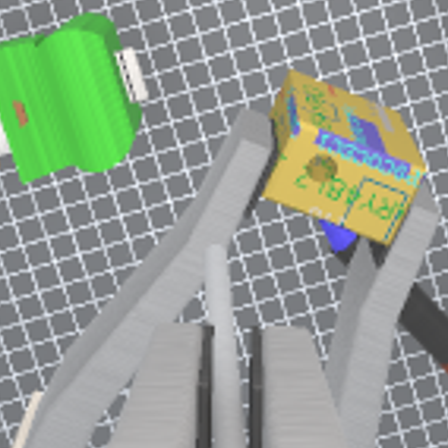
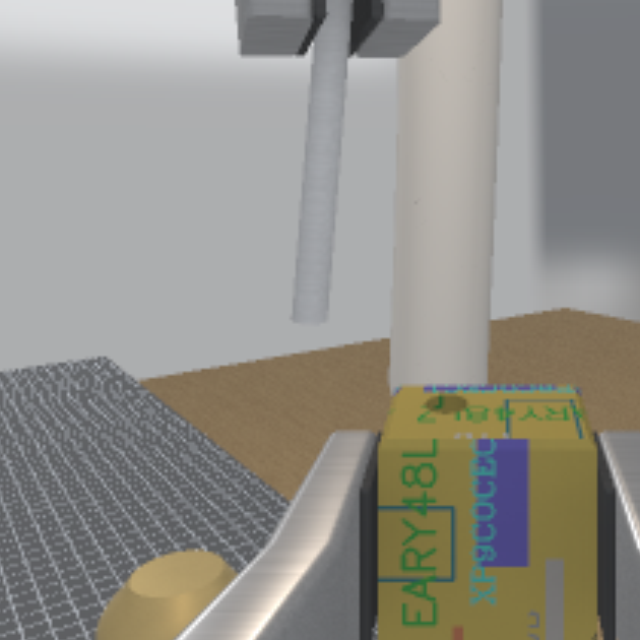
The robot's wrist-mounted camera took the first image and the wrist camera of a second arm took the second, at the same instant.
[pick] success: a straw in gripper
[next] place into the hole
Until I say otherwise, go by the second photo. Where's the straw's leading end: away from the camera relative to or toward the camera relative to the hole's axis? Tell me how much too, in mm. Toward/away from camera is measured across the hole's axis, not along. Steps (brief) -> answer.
The second photo: tip at (309, 319), hole at (446, 403)
The first photo: tip at (215, 254), hole at (322, 168)
Let g be the gap along the axis, d the offset away from the second photo's camera, and s the offset to the right in the second photo
s ≈ -19.8 mm
In the second photo it looks 11.0 mm out along the axis: 0.91 g + 0.41 d + 0.03 s = 11.0
In the first photo it looks 12.6 mm out along the axis: 0.45 g - 0.8 d + 0.4 s = 12.6
Solving: g = 19.4 mm, d = -14.7 mm
Answer: 14.7 mm toward
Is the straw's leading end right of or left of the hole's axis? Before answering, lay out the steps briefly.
Tip at (309, 319), hole at (446, 403)
Gap along the axis ≈ 19.4 mm
Pushed straight in, it lands at (310, 460)
Its miss has a component of 135.9 px left
Scale that way ≈ 6.87 px/mm
Offset = 135.9 / 6.87 = 19.8 mm
Answer: left
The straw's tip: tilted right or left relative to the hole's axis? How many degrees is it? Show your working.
Tip at (309, 319)
30 mm back along its center line: (327, 97)
If it were straight, that would be at (308, 96)
The difference has a component of 18.8 px right
At about 7.61 px/mm, that's 18.8 / 7.61 = 2.5 mm
Its back end leans asin(2.5 / 30) = 5° that way, so its tip points left
Answer: 5° left
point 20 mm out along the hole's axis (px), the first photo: (331, 215)
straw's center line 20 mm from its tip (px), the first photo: (220, 320)
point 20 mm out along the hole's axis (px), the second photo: (446, 278)
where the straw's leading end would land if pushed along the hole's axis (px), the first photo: (218, 205)
